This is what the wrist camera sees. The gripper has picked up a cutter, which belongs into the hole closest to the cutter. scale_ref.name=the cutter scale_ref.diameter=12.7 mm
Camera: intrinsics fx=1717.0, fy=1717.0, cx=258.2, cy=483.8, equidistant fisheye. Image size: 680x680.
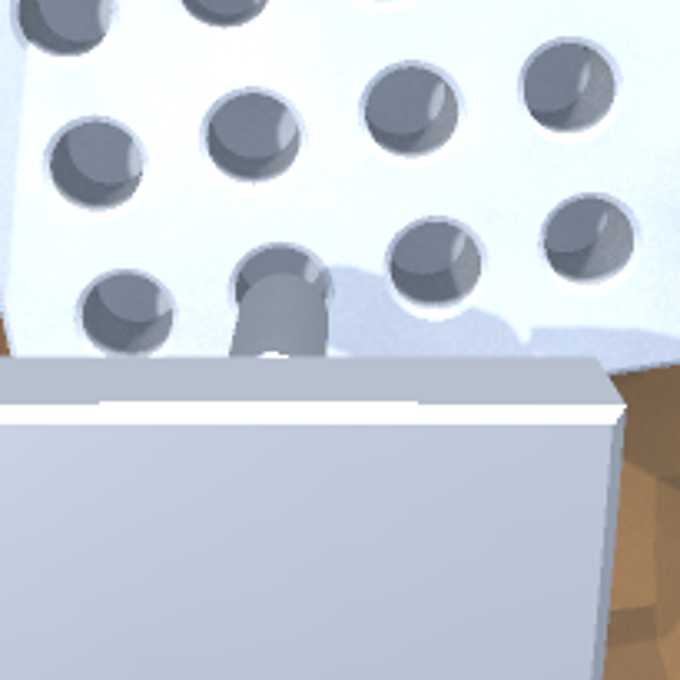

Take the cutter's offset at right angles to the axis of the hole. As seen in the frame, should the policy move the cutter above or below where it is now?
Below
